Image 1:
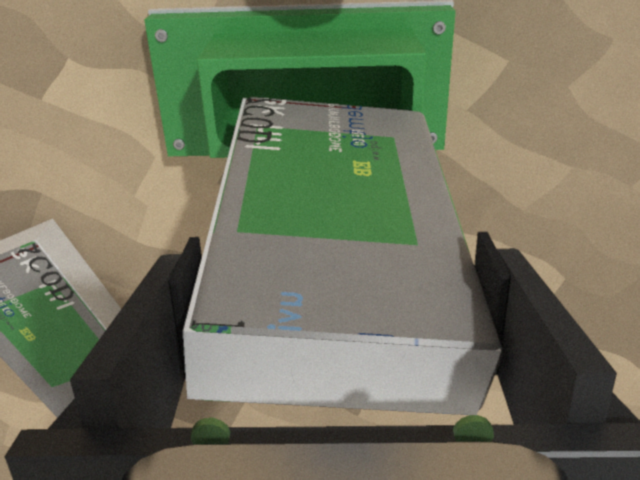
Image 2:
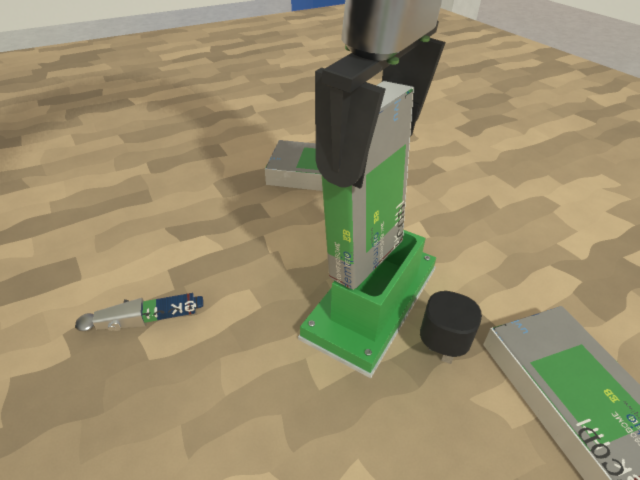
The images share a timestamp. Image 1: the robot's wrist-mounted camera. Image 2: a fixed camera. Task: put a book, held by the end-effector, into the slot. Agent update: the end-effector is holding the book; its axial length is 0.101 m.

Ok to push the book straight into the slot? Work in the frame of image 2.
Not yet. Tilt the book's tail end 5 degrees right, pivoting on its tip. Twist it 7 degrees counterclockwise, as seen from its tail end. Move the book 9 mm right and 3 mm away from the camera. Then slide it straight in.
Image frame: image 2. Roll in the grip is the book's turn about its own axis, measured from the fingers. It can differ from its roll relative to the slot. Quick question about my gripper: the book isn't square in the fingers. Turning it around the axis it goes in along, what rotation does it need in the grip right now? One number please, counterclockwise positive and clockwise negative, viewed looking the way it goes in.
7°
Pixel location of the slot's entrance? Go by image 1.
[312, 108]
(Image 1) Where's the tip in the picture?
[332, 132]
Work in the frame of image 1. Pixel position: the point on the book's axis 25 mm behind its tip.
[333, 171]
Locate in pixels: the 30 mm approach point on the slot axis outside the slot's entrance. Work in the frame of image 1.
[310, 144]
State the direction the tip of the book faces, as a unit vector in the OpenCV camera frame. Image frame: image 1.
[0.00, -0.59, 0.81]
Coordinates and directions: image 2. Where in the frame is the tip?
[367, 257]
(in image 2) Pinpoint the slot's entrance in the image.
[381, 258]
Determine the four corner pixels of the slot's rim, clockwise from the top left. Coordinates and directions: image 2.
[384, 225], [419, 238], [378, 299], [339, 281]
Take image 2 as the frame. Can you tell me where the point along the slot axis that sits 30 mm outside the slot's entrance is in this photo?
[387, 222]
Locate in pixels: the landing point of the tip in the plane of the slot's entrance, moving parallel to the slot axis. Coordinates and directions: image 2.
[366, 260]
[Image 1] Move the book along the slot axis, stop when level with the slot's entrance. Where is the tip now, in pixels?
[332, 130]
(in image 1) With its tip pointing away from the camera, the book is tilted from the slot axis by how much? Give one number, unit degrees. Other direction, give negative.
-5
